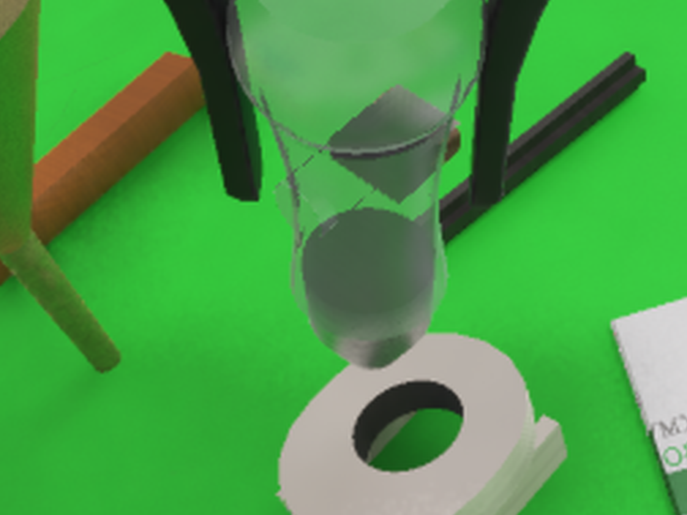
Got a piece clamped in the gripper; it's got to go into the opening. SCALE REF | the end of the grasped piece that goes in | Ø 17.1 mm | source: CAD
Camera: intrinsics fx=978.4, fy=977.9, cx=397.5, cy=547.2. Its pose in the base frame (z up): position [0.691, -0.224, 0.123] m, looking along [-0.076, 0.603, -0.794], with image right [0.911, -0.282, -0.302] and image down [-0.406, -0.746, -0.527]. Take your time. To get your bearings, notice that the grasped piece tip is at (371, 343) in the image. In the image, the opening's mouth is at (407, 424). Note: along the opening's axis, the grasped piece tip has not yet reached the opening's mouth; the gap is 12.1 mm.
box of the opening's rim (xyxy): [352, 380, 463, 471]
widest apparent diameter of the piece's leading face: 62 px
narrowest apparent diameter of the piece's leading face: 52 px
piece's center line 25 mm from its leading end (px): (366, 220)
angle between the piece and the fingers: 0°
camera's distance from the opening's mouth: 14.8 cm
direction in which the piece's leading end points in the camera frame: [0.00, 0.40, 0.92]
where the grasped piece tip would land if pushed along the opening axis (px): (397, 398)
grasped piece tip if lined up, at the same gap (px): (381, 370)
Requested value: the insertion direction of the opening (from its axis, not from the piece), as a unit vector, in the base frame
[0.00, 0.00, -1.00]
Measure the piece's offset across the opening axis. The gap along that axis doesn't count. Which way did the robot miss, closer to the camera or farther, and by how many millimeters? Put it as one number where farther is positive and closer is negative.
+6 mm
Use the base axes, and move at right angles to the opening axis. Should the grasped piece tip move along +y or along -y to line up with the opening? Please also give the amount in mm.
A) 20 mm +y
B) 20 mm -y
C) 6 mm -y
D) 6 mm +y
C
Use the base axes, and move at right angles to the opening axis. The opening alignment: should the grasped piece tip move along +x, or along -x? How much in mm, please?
0 mm
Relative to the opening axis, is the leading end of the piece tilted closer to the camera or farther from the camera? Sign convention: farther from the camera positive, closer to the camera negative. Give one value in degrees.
15
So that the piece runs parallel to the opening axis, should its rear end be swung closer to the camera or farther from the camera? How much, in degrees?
15° farther
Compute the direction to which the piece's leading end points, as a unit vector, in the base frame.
[-0.23, 0.25, -0.94]
